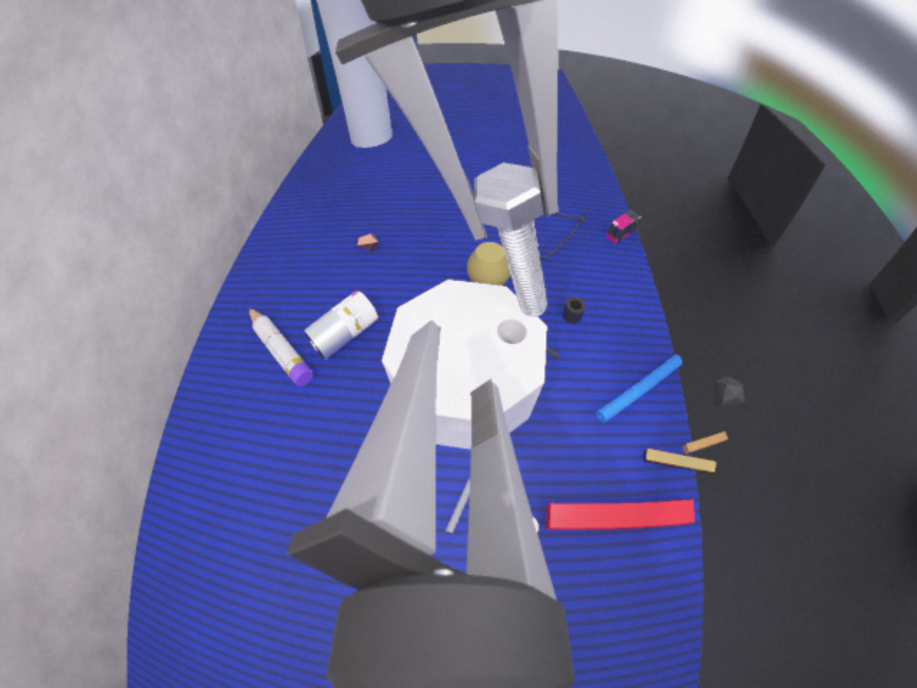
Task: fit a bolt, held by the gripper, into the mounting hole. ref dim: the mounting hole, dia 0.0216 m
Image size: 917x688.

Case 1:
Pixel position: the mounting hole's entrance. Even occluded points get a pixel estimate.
[511, 331]
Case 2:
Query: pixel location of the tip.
[533, 305]
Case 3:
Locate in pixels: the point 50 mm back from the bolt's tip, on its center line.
[524, 261]
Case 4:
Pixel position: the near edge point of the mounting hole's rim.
[509, 343]
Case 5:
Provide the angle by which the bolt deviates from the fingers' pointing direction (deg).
0.0°
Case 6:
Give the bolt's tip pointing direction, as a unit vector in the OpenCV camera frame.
[0.28, 0.44, 0.85]
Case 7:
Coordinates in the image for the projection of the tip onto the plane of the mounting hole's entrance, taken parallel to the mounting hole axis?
[531, 312]
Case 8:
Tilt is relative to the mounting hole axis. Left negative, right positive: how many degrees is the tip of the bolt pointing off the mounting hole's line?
13.4°
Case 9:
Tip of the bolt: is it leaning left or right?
Right.
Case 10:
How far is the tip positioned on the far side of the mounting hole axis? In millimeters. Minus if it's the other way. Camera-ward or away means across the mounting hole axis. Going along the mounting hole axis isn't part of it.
+19.5
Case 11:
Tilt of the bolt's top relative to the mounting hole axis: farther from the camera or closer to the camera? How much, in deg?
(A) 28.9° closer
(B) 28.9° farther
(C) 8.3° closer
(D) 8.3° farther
C
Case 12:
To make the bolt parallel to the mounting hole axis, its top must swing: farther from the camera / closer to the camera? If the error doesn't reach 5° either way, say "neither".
Farther
